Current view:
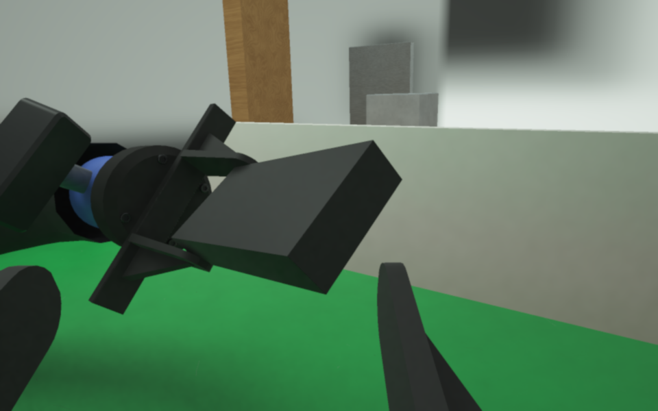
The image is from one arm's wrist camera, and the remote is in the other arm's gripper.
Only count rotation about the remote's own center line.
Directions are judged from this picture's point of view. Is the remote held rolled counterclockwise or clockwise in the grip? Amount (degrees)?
clockwise, 12 degrees
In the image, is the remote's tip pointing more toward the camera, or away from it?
toward
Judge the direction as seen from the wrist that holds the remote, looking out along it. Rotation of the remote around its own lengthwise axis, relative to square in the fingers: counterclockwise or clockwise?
counterclockwise
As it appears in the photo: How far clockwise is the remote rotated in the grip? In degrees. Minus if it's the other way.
12
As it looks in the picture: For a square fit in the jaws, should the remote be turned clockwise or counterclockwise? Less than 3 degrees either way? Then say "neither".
counterclockwise
